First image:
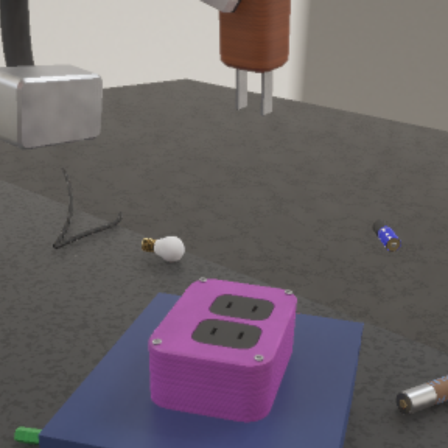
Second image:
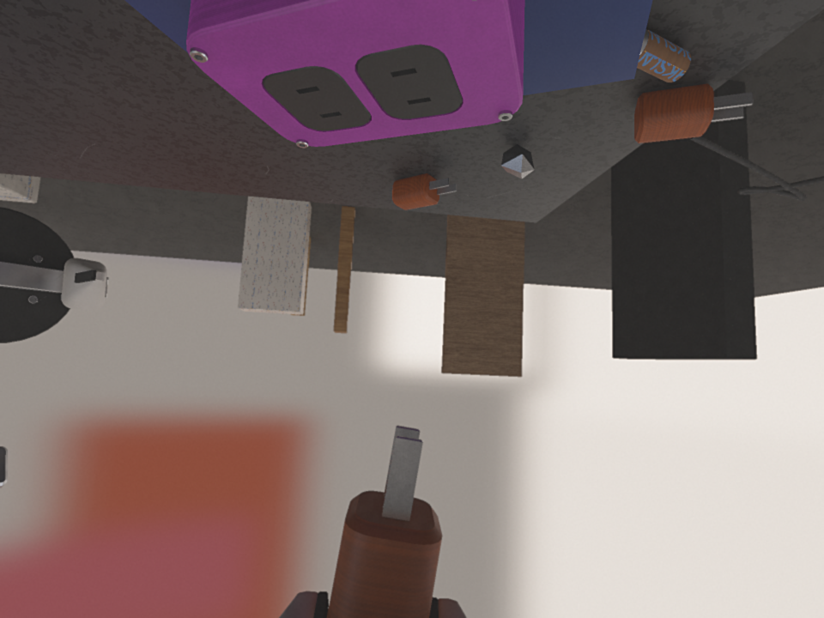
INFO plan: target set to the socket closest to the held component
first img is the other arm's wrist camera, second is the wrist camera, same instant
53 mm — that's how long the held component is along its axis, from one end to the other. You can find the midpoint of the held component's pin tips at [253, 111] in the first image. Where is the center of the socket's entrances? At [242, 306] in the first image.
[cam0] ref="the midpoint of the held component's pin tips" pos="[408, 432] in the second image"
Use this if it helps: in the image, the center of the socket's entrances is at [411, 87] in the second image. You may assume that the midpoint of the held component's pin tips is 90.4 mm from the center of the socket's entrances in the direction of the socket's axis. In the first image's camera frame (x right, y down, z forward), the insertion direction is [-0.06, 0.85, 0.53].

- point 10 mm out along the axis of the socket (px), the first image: [242, 288]
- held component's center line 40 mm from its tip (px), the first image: [254, 4]
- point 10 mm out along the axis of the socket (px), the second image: [409, 122]
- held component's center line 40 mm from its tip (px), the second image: [379, 602]
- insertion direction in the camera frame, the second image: [0.05, -0.99, 0.12]
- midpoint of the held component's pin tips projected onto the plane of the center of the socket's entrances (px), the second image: [425, 86]
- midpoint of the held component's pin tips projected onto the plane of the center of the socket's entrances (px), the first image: [244, 303]

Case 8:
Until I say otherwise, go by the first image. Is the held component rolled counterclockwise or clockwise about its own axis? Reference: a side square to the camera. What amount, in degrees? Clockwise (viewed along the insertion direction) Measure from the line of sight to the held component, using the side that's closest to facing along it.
clockwise, 35 deg

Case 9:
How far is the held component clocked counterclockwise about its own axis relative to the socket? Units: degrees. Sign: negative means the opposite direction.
-21

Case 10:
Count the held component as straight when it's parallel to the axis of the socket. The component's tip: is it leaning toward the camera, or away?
away

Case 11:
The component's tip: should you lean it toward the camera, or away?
toward

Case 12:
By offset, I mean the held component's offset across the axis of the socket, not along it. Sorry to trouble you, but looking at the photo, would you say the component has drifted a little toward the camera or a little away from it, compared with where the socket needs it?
away

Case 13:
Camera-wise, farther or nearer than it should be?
Farther

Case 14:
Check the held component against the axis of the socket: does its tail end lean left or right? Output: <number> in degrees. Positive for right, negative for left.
-2

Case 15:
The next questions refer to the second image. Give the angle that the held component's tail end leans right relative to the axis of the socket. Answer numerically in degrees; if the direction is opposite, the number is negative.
-7
